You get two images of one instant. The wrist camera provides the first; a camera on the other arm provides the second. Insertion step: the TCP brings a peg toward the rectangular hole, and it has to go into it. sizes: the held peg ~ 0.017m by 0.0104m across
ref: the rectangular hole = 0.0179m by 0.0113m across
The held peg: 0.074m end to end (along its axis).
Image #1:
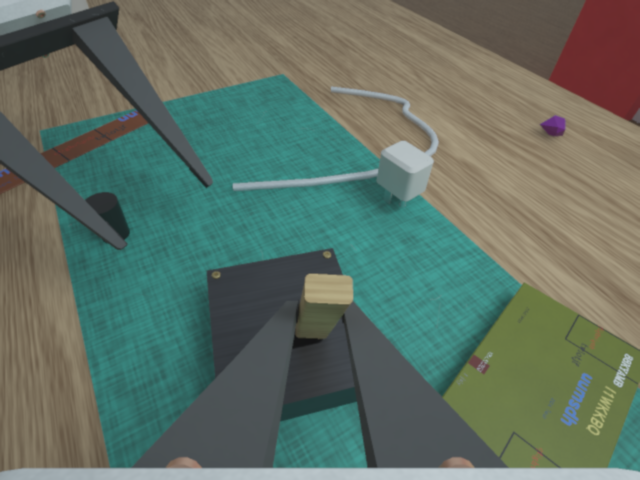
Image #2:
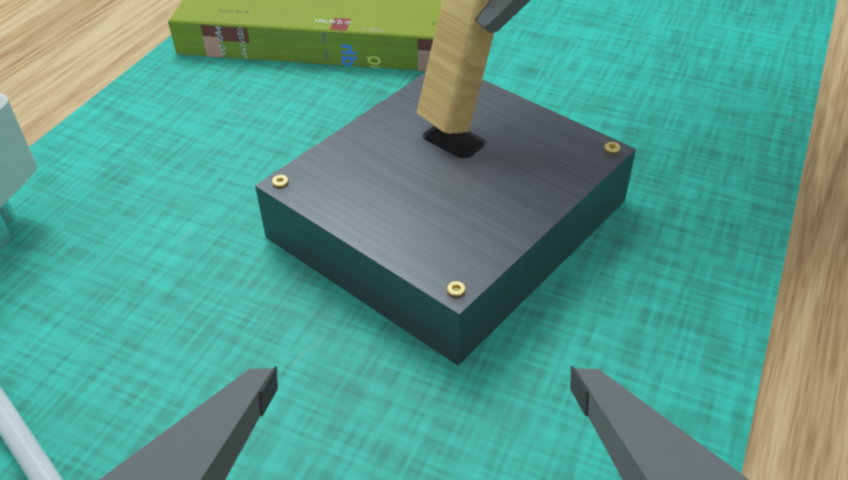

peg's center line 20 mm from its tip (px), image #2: [457, 61]
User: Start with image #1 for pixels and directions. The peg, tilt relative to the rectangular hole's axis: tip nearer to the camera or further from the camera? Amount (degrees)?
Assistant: 19 degrees further
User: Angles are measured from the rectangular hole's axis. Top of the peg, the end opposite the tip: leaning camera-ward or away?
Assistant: Camera-ward
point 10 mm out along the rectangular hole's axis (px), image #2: [454, 113]
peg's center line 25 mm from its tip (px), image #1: [316, 317]
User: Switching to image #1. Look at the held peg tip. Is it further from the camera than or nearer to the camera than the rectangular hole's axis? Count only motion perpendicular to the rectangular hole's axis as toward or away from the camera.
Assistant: further
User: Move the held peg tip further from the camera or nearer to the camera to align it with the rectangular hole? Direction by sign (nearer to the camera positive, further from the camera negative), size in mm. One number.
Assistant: 1.5
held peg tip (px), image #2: [442, 121]
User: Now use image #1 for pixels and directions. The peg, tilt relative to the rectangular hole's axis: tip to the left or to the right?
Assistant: left
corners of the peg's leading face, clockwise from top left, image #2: [414, 111], [439, 109], [471, 131], [446, 133]
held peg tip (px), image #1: [311, 327]
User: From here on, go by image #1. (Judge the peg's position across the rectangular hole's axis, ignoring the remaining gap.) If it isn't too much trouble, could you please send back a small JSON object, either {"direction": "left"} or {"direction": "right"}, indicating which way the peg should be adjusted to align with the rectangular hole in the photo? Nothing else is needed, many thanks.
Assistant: {"direction": "left"}
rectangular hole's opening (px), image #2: [454, 139]
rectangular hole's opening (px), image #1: [303, 335]
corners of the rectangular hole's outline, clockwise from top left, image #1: [285, 329], [317, 322], [322, 341], [289, 348]
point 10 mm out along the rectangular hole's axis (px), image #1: [303, 325]
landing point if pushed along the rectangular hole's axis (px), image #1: [311, 332]
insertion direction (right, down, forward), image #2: [0.01, 0.71, 0.70]
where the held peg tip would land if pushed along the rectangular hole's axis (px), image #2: [442, 134]
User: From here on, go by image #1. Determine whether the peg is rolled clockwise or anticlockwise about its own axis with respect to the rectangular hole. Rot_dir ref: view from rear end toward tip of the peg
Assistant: clockwise
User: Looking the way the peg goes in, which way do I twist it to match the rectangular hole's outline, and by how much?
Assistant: Counterclockwise, 15°
